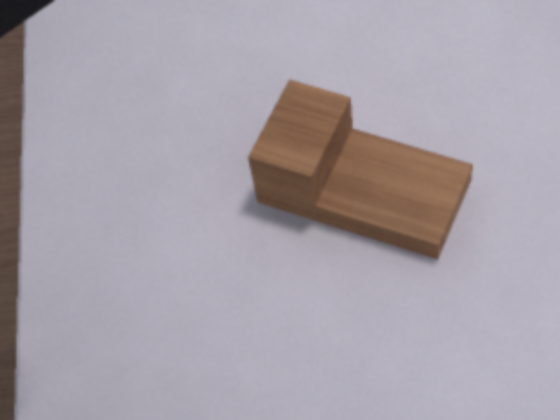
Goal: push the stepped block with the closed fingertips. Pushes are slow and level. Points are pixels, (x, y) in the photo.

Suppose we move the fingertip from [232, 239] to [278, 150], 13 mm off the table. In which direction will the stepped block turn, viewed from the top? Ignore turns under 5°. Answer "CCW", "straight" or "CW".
CW
